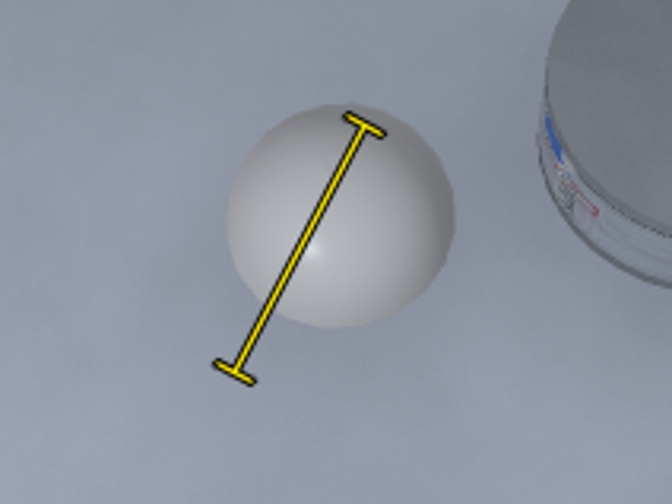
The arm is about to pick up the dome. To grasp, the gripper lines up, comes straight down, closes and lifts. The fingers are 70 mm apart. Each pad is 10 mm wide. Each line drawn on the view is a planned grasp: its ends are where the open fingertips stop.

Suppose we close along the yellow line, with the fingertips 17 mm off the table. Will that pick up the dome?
No
